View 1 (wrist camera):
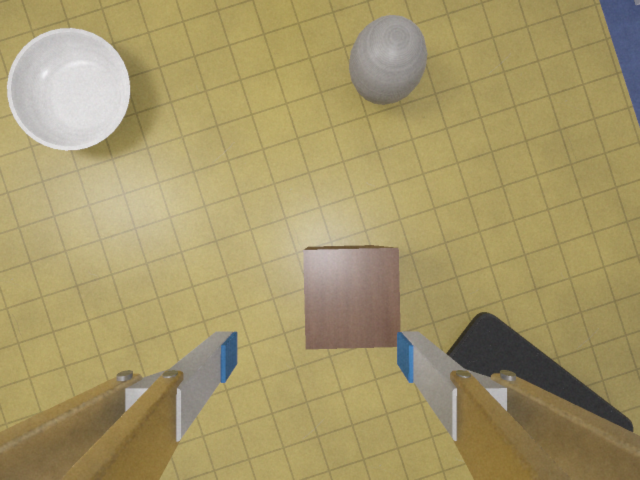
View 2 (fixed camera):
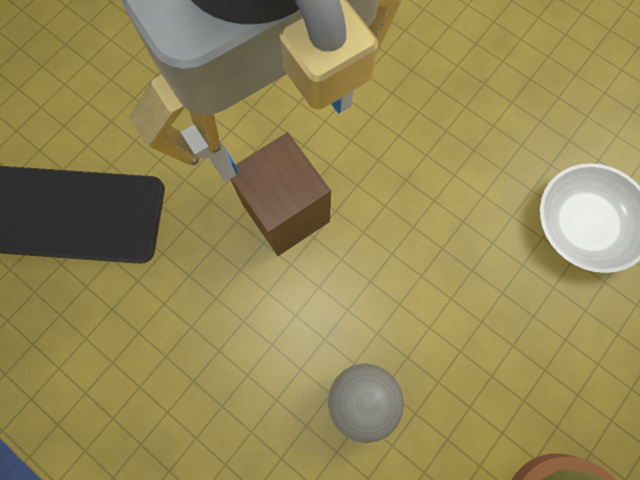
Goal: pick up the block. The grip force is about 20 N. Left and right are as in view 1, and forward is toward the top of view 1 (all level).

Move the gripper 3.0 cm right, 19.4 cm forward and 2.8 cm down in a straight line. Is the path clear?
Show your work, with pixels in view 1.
Path of the gripper's tip: [317, 347] to [366, 17]
Height above the table: 9.2 cm to 6.4 cm
Nothing is in the way.
Answer: Yes
